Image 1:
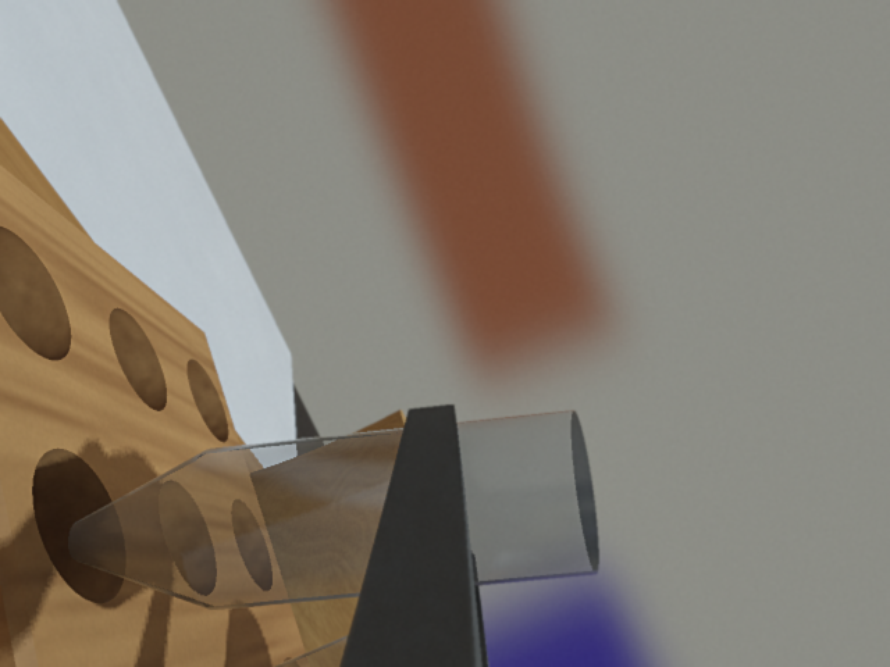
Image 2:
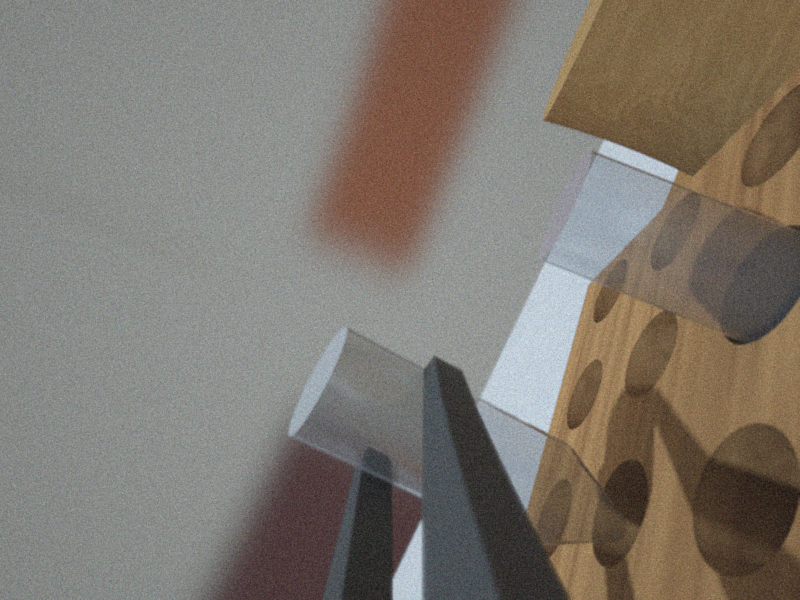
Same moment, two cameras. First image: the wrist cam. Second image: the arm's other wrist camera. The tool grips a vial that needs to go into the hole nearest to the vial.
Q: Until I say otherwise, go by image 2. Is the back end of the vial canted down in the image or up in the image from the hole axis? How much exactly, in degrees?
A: up, 3 degrees

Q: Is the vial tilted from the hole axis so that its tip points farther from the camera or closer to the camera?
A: farther
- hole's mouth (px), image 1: (82, 523)
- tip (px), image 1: (78, 540)
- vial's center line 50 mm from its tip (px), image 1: (528, 495)
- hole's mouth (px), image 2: (618, 511)
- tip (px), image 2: (617, 528)
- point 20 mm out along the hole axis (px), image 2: (510, 465)
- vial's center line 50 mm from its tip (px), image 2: (353, 397)
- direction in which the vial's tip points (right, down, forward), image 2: [0.85, 0.47, 0.22]
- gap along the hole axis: 0.8 mm
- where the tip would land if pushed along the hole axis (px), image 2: (621, 530)
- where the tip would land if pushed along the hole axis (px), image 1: (72, 543)

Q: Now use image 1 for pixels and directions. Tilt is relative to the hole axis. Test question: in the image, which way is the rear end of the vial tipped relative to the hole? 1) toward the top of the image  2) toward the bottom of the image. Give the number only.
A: 2
